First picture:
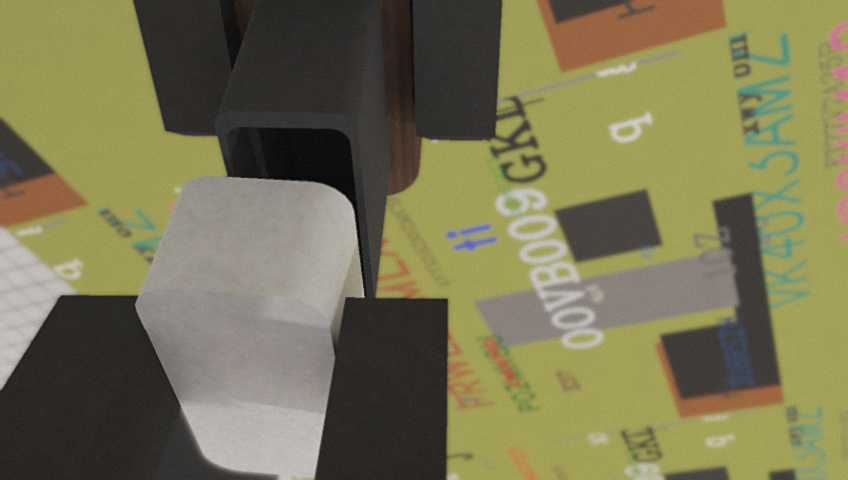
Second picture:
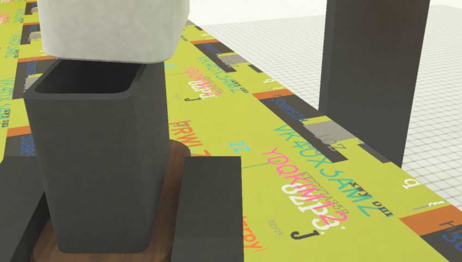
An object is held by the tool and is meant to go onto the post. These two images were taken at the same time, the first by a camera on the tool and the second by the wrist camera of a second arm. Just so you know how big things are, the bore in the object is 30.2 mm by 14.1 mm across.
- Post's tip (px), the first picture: (303, 227)
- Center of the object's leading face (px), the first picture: (287, 287)
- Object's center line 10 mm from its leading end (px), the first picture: (265, 370)
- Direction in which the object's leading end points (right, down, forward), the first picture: [0.10, -0.75, 0.65]
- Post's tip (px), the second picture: (104, 57)
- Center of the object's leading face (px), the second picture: (129, 29)
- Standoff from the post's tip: 2 mm
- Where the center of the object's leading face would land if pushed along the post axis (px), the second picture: (130, 41)
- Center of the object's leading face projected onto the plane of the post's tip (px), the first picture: (290, 273)
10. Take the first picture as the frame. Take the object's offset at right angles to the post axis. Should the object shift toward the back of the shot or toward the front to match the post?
Toward the front
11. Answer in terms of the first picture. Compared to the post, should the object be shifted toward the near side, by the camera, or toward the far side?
Toward the near side, 7 mm.
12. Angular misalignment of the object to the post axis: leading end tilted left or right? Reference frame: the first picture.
Right
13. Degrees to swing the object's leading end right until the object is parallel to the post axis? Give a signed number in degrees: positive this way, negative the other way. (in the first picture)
-3
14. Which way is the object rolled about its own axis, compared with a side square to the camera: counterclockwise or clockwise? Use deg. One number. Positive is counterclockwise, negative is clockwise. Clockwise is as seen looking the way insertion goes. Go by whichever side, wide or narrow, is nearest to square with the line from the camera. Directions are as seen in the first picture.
17
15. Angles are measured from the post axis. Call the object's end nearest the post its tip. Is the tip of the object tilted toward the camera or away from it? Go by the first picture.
toward
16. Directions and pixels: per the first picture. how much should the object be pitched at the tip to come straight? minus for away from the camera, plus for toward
-3°
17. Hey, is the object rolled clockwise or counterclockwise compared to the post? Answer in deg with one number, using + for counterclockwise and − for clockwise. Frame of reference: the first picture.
0
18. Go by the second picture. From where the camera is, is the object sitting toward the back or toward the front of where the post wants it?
back
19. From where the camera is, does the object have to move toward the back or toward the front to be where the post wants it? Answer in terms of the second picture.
front
